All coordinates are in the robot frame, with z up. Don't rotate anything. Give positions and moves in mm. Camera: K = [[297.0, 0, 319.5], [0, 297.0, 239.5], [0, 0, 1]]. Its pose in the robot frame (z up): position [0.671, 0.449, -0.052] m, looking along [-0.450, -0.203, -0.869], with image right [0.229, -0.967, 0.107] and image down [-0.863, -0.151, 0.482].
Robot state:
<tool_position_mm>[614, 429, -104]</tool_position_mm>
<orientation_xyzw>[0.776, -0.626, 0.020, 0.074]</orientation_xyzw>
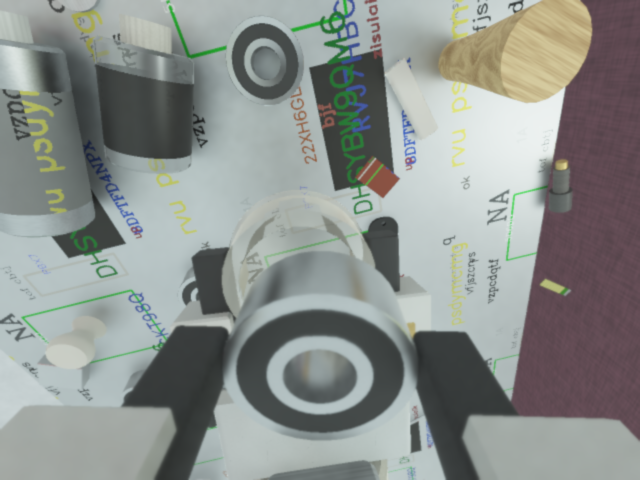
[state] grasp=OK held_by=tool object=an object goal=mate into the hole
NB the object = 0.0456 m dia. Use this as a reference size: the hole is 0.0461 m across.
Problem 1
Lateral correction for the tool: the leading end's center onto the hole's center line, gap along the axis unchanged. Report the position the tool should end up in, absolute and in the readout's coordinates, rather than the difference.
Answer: [609, 433, -104]
